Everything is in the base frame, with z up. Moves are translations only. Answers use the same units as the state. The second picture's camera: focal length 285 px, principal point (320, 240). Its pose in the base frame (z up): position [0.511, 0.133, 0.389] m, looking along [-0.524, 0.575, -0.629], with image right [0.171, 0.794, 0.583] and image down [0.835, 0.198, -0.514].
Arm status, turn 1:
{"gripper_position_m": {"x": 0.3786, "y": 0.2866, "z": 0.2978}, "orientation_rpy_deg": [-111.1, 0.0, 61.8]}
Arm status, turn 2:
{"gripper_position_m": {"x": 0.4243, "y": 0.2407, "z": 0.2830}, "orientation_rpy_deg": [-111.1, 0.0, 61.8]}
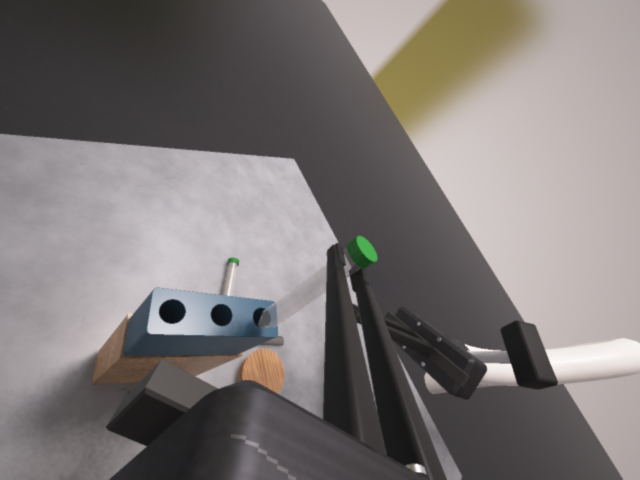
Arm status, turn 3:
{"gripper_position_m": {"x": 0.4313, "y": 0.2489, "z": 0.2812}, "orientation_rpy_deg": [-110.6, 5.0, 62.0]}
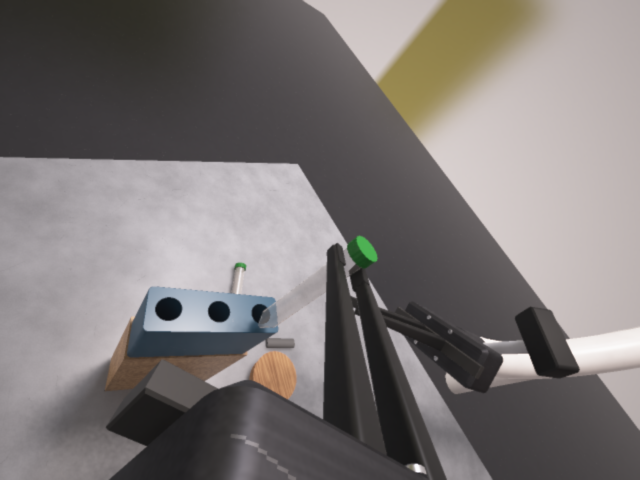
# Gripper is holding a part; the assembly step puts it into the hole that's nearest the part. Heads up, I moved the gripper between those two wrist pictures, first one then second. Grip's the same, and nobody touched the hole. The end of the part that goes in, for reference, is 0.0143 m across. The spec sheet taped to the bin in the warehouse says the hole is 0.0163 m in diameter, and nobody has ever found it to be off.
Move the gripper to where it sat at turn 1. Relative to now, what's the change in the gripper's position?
{"x": -0.0527, "y": 0.0377, "z": 0.0166}
